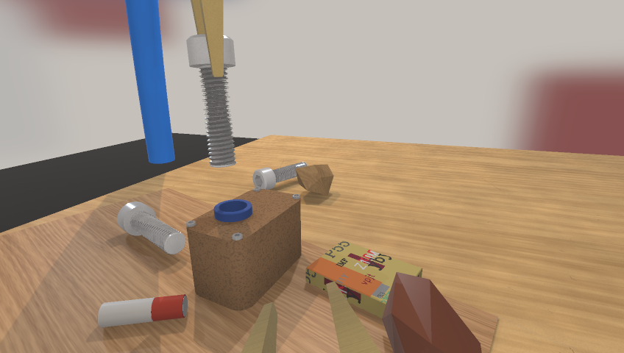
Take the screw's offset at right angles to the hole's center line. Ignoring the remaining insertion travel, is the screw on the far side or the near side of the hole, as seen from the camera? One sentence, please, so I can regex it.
It is on the far side.

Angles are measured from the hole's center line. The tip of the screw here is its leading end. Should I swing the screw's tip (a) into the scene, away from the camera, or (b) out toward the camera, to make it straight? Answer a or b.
a

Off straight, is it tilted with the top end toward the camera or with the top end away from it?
Top away

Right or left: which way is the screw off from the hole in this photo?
It's off to the left.

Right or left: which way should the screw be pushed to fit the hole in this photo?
It should be pushed to the right.

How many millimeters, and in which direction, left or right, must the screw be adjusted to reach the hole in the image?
4.5 mm, right
